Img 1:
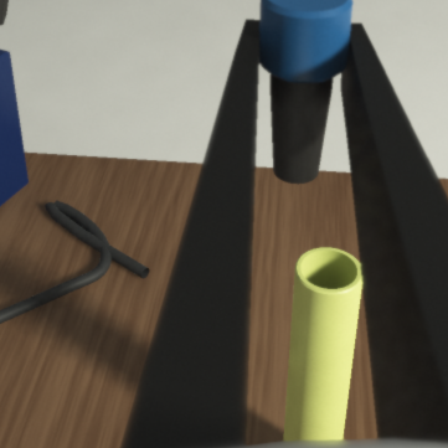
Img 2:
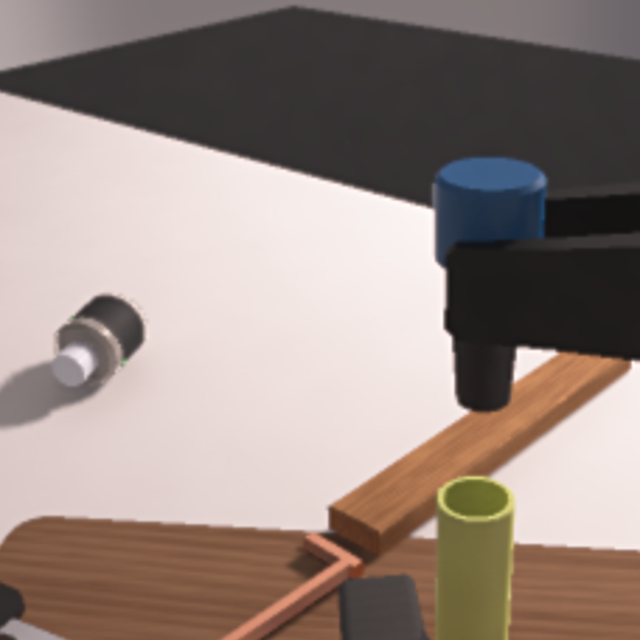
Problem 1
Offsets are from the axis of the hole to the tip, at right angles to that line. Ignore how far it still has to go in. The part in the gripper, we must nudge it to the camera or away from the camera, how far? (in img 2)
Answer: Away from the camera, 10 mm.

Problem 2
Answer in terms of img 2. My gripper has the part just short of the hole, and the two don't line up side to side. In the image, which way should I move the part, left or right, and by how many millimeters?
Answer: Left, 1 mm

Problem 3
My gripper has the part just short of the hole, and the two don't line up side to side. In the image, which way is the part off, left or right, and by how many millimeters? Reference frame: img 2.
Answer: Right, 1 mm
